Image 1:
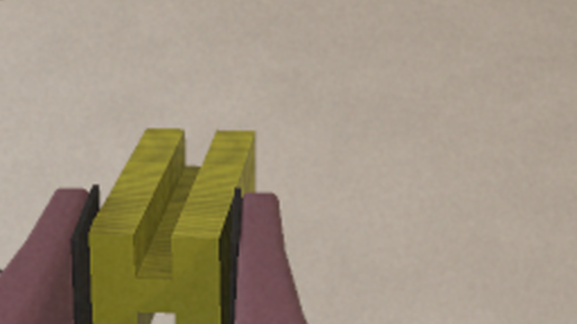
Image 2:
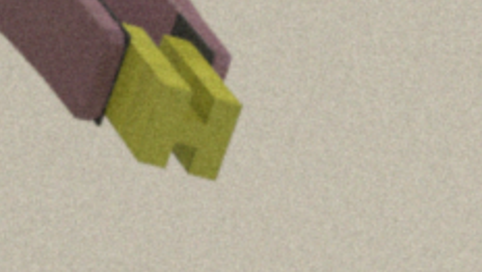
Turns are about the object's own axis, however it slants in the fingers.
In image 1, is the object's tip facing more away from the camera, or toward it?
away
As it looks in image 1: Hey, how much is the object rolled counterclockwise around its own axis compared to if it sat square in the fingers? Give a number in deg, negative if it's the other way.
2
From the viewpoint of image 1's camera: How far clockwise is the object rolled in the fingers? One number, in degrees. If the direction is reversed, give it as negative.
-2
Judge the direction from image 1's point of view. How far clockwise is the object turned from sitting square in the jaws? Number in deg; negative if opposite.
-2
